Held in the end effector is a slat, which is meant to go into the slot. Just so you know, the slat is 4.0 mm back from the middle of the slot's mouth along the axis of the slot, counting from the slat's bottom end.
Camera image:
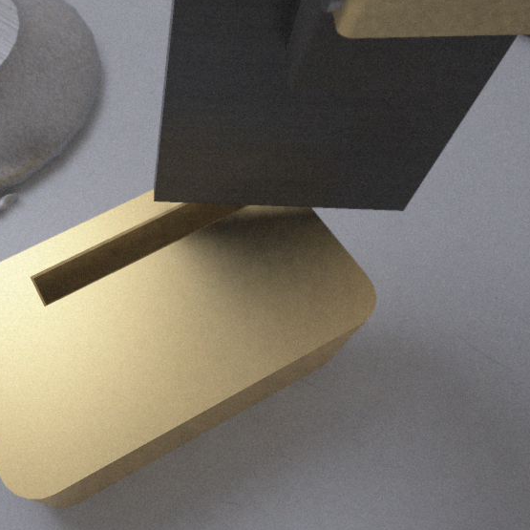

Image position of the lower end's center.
[277, 198]

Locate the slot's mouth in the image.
[153, 234]

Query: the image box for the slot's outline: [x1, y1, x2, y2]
[32, 171, 268, 304]

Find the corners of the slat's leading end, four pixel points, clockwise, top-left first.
[153, 185], [396, 194], [403, 211], [153, 202]

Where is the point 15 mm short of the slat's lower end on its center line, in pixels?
[294, 149]

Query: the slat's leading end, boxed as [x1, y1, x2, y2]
[153, 185, 403, 211]

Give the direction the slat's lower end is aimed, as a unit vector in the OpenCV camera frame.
[-0.03, 0.59, 0.80]

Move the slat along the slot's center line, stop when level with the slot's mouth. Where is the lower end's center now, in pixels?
[273, 207]

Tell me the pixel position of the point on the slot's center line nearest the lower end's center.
[153, 226]

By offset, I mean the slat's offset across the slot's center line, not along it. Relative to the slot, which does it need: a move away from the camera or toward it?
toward

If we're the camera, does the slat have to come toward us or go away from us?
toward us

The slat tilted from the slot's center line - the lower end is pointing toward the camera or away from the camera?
toward

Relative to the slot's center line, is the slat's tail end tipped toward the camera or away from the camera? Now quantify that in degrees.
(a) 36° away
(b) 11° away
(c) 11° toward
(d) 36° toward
b

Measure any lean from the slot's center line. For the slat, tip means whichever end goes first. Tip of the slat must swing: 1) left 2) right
2

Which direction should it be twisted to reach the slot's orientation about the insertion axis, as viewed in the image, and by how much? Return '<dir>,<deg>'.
counterclockwise,29

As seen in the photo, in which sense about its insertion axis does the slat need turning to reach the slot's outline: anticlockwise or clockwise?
anticlockwise

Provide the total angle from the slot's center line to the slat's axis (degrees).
11
